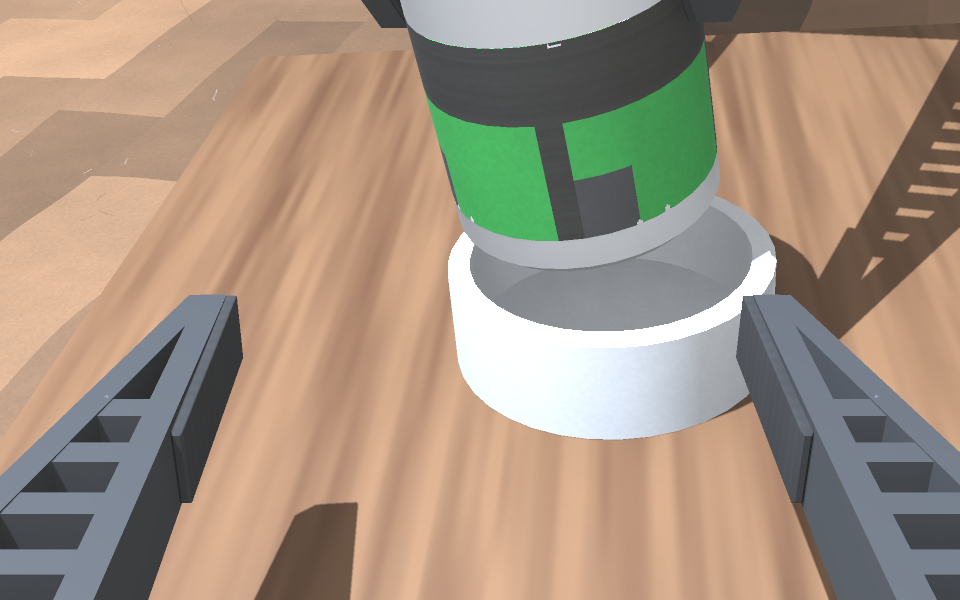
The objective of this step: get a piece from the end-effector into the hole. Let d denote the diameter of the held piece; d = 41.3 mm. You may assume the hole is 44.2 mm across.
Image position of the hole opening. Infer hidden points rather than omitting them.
(609, 252)
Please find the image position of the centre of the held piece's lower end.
(589, 199)
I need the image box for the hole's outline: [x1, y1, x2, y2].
[470, 188, 751, 331]
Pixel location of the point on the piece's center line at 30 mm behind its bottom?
(556, 26)
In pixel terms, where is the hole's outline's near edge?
(613, 331)
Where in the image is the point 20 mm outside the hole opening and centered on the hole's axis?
(604, 136)
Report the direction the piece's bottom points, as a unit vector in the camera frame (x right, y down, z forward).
[0.21, 0.77, 0.60]
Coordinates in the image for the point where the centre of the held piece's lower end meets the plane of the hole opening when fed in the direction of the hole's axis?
(590, 236)
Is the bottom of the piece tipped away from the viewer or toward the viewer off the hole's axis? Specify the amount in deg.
Away, 6°
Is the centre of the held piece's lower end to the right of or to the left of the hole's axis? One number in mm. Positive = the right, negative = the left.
-2.8
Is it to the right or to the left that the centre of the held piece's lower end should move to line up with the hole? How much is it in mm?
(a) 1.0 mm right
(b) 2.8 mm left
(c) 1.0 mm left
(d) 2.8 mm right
d
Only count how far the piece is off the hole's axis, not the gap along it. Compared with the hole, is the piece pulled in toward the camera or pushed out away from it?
Pushed out
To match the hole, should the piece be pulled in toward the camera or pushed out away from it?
Pulled in
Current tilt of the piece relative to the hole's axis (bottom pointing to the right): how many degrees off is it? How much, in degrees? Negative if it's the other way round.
7
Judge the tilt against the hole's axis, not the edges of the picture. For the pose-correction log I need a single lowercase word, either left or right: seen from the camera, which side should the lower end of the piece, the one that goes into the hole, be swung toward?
left
